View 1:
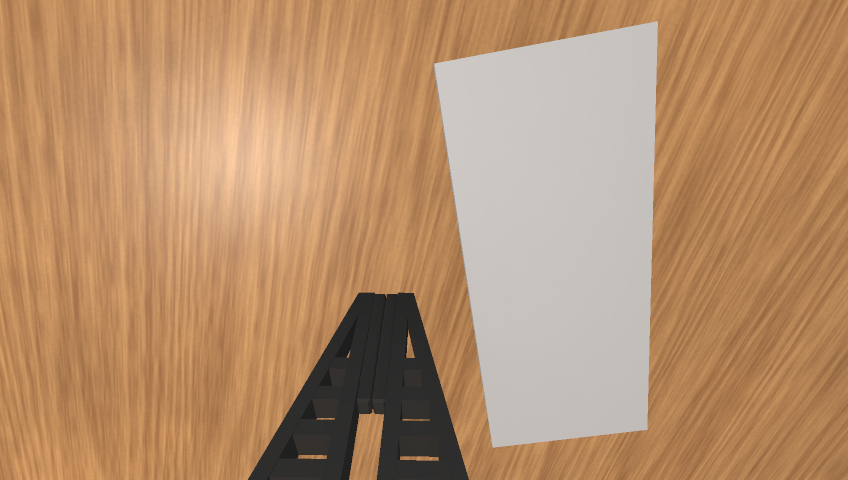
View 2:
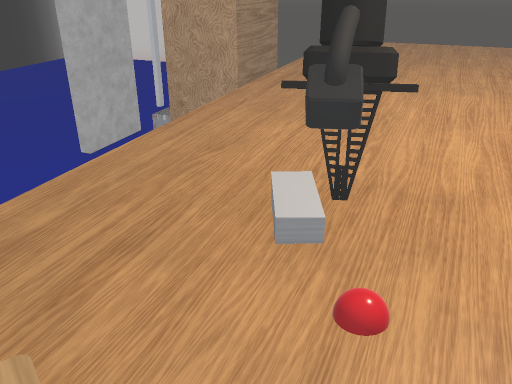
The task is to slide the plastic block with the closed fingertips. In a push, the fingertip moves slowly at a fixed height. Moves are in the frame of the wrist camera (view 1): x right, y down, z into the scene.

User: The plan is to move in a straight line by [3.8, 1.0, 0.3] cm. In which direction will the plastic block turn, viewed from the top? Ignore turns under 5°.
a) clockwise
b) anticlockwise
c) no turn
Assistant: b
